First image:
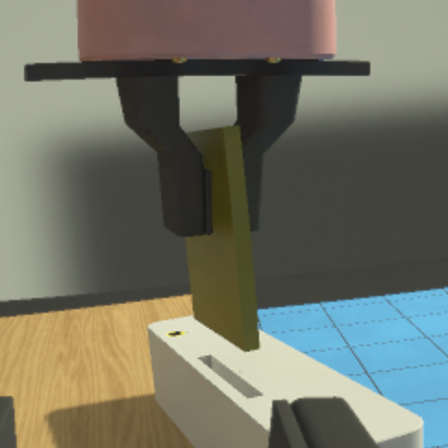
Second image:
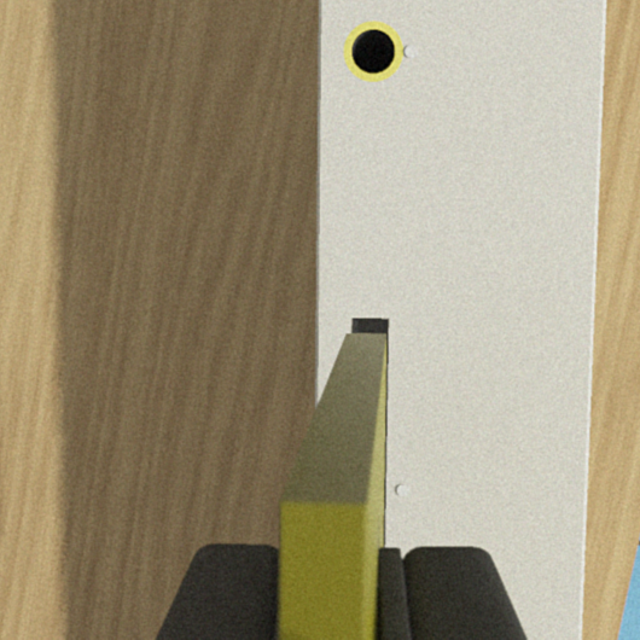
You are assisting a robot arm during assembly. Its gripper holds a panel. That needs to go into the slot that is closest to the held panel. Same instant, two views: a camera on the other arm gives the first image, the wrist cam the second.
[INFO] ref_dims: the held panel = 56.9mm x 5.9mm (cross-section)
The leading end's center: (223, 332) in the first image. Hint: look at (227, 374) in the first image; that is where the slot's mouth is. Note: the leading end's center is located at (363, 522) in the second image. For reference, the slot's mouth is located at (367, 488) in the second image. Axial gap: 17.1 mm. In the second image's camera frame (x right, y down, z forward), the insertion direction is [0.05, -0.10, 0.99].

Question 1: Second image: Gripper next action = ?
It's lined up and straight, so slide it straight in.
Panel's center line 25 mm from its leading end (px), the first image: (217, 269)
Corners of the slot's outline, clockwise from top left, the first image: (196, 357), (210, 354), (264, 395), (247, 398)
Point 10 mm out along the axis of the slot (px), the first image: (225, 350)
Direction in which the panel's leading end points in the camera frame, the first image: [0.11, 0.99, 0.10]
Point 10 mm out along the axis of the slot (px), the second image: (364, 508)
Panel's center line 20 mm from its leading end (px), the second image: (357, 575)
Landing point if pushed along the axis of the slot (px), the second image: (367, 487)
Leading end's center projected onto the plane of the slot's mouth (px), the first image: (227, 374)
